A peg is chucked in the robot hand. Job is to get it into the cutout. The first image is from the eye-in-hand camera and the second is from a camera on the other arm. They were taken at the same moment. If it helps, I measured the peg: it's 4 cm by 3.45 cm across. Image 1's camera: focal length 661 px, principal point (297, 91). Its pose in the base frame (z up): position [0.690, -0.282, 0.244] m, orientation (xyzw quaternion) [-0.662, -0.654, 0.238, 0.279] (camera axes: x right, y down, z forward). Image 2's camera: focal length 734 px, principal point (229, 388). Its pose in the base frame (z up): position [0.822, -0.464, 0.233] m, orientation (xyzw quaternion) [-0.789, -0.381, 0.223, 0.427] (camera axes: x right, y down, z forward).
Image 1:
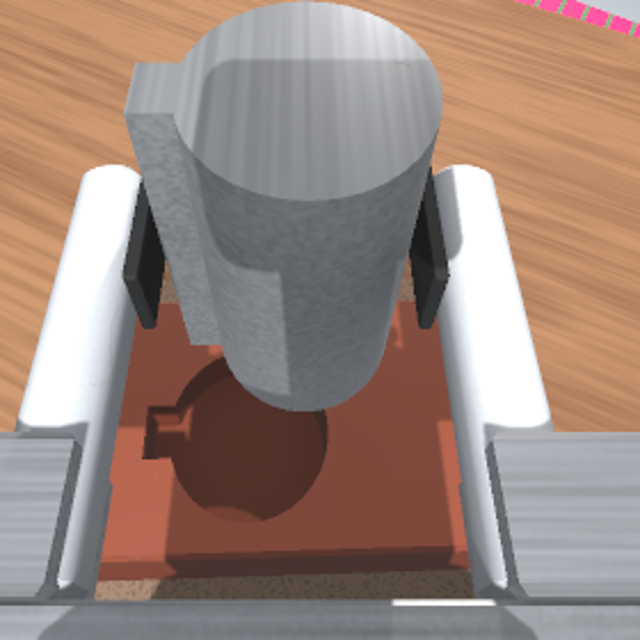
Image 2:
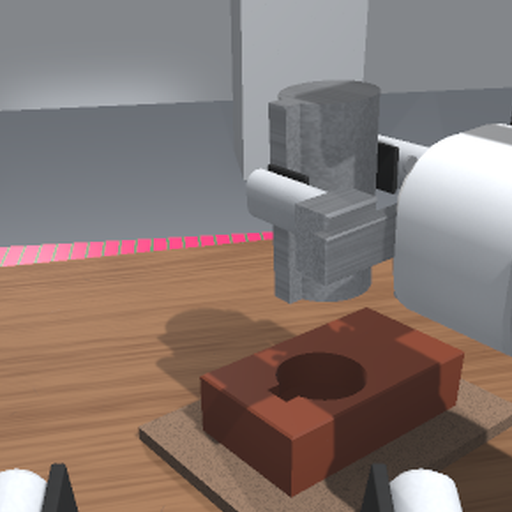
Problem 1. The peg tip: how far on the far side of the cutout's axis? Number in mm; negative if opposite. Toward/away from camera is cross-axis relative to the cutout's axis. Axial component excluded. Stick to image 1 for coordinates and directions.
11
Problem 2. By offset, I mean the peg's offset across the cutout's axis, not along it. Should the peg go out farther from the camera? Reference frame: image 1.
No
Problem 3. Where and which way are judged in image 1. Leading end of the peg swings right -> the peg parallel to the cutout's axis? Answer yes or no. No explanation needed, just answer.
no
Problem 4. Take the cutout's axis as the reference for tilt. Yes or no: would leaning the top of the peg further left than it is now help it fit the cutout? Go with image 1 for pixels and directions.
no
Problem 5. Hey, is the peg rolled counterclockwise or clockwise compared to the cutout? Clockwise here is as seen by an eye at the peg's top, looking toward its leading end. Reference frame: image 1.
clockwise
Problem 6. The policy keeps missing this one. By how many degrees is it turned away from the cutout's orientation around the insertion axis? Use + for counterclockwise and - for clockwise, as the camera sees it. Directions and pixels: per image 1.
-2°
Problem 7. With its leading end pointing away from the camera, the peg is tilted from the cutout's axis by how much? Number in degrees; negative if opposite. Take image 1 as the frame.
0
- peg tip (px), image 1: (303, 323)
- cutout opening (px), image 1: (249, 429)
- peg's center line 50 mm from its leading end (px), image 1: (305, 184)
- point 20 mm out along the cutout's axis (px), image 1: (248, 400)
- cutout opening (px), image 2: (321, 375)
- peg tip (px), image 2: (327, 281)
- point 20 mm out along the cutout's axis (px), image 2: (323, 331)
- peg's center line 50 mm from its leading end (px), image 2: (328, 154)
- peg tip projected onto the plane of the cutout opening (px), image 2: (323, 356)
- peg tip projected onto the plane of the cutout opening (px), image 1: (295, 382)
